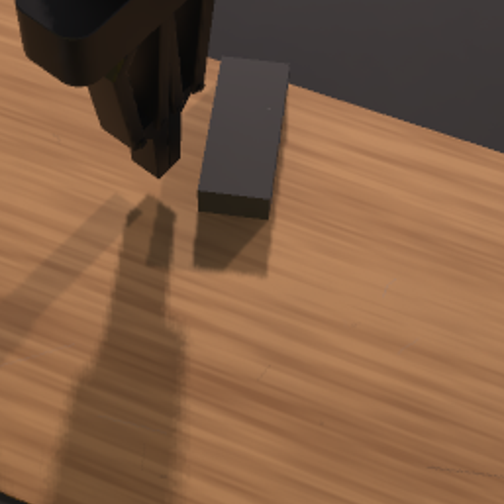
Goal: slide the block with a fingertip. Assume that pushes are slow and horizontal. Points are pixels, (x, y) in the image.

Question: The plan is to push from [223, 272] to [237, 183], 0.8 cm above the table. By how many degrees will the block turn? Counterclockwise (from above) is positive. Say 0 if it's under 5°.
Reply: 0
